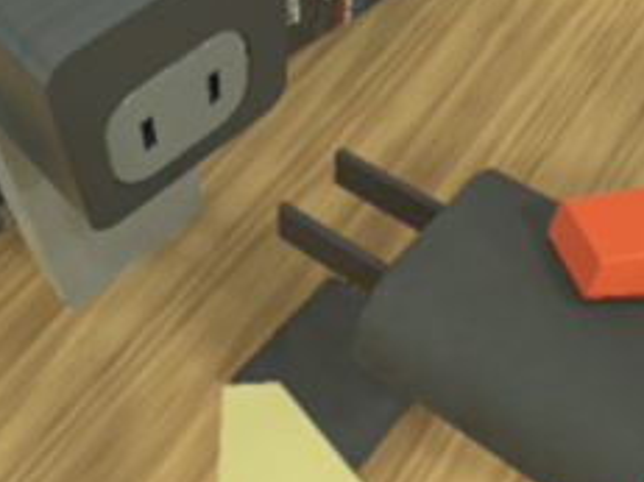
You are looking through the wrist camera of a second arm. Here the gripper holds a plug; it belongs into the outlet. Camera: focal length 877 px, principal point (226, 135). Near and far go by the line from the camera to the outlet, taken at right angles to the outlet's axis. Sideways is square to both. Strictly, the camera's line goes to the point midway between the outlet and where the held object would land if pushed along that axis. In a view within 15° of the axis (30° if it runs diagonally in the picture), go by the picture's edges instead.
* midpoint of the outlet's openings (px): (182, 110)
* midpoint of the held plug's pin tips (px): (308, 190)
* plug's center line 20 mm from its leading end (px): (432, 264)
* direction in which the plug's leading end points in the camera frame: [-0.75, -0.44, 0.50]
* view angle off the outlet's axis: 59.4°
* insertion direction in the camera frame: [-0.66, -0.60, 0.46]
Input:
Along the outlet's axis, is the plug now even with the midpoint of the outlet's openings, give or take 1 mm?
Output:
no
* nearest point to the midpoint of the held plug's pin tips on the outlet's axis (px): (287, 206)
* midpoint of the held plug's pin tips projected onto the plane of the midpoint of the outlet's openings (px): (201, 95)
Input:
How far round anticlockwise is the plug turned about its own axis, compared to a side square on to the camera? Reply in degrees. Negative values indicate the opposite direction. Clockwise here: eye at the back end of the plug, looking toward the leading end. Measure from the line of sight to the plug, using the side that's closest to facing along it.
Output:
-35.5
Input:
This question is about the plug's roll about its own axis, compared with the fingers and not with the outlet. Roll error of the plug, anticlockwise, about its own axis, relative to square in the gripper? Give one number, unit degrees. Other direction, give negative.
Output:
9.7
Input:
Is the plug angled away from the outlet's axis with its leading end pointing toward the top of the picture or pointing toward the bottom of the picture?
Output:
down
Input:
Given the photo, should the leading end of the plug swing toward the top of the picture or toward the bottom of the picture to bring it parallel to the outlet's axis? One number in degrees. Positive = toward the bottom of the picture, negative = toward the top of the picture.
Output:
-9.9
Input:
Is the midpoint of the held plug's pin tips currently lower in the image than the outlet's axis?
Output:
no
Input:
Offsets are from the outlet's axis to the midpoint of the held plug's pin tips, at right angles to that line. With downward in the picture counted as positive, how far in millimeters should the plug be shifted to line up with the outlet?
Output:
+4 mm
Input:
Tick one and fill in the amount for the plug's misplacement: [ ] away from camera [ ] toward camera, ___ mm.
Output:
Away from camera, 2 mm
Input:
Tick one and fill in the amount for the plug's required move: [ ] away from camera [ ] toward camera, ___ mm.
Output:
Toward camera, 2 mm
